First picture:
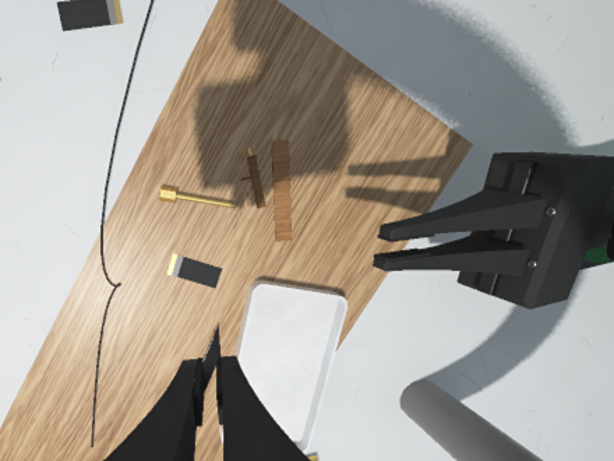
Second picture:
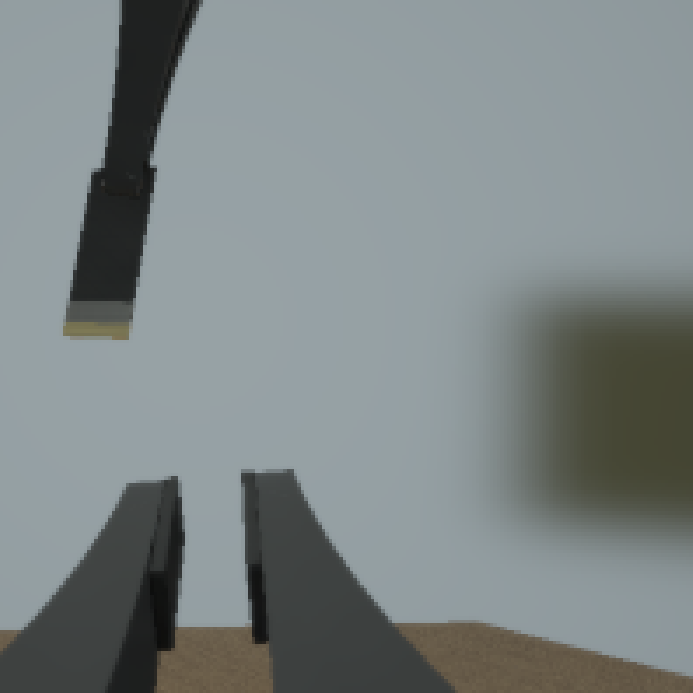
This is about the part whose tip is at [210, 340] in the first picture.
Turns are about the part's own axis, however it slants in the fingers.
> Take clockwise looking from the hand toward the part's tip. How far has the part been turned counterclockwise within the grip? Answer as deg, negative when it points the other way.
-27
